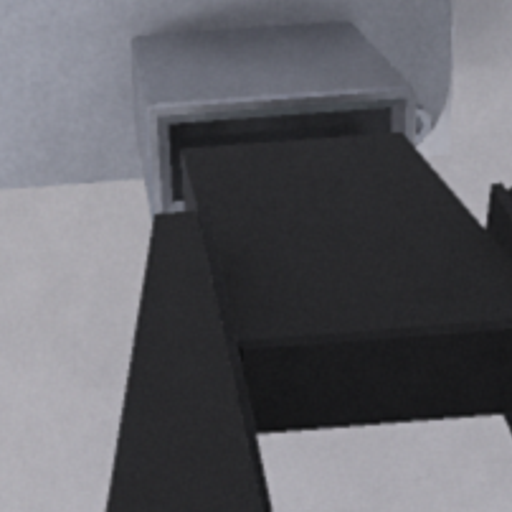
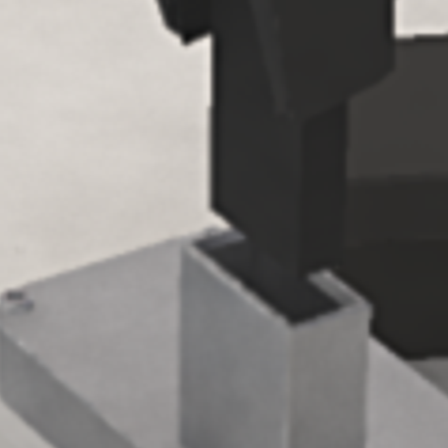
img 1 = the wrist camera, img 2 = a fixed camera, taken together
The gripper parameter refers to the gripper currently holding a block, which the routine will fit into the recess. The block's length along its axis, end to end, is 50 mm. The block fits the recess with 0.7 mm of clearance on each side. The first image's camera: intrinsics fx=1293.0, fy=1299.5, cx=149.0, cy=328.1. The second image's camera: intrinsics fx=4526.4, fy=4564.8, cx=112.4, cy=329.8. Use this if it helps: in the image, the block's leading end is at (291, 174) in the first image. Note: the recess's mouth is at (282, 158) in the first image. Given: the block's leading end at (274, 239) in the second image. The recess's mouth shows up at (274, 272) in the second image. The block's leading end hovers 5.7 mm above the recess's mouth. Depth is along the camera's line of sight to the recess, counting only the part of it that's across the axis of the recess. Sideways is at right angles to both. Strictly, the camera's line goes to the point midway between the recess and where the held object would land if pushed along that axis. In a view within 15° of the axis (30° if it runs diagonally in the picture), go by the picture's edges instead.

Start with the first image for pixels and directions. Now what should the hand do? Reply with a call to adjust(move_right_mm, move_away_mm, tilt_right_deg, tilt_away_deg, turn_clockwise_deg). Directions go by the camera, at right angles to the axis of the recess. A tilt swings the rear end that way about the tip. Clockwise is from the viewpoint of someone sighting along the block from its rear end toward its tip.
adjust(-0.1, -0.1, 0, 1, 0)
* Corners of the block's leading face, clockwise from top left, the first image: (185, 151), (396, 135), (395, 196), (188, 212)
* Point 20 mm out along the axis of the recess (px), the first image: (313, 219)
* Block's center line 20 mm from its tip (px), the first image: (325, 238)
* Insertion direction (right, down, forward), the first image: [-0.06, -0.42, 0.90]
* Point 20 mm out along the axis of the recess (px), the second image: (276, 152)
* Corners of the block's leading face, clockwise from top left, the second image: (212, 212), (251, 200), (338, 266), (298, 279)
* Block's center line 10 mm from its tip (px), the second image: (276, 179)
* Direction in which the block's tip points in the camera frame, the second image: [0.00, 0.86, 0.51]
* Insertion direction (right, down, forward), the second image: [0.00, 0.86, 0.52]
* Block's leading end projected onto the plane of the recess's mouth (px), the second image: (274, 272)
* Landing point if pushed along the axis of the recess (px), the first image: (283, 158)
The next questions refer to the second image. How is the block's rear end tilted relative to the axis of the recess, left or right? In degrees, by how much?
0 degrees
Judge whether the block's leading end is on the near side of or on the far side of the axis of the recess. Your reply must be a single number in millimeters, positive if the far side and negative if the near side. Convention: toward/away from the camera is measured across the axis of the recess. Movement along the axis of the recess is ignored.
-0.1
